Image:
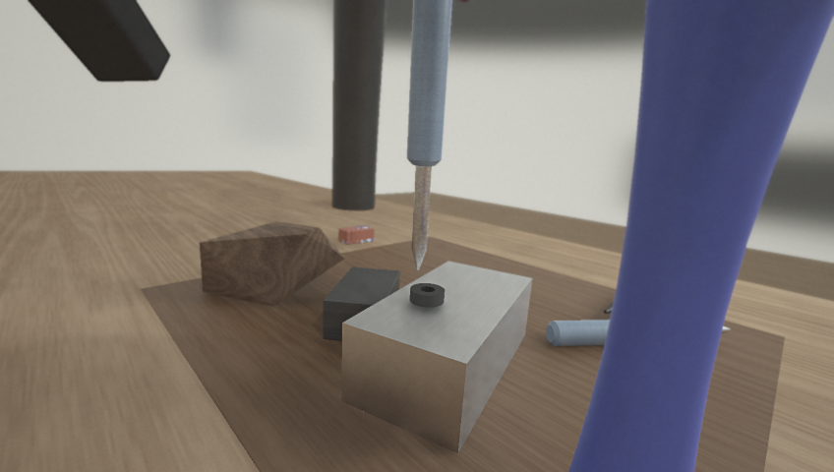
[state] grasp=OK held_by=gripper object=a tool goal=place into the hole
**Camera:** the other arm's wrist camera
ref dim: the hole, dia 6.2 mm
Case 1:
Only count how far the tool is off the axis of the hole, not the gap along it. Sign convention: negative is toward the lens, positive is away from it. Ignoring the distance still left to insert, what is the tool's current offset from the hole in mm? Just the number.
-8

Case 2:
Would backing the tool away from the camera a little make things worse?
No

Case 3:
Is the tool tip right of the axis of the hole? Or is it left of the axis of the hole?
left

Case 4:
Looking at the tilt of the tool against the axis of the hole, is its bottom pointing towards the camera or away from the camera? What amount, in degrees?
2.9° away

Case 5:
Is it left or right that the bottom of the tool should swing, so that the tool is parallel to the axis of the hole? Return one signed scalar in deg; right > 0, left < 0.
-0.2

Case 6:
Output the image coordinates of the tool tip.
(417, 269)

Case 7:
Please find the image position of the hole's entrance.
(427, 289)

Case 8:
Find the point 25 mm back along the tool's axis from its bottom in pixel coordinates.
(421, 203)

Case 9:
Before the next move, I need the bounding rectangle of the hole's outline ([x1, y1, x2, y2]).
[419, 286, 435, 292]

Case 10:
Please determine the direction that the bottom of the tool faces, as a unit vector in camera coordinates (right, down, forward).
[-0.05, 0.96, 0.28]

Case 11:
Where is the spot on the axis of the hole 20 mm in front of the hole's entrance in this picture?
(430, 240)

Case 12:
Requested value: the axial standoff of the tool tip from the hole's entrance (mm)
10

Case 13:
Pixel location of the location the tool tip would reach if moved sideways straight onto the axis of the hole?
(429, 264)

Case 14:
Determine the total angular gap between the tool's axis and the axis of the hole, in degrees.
2.9
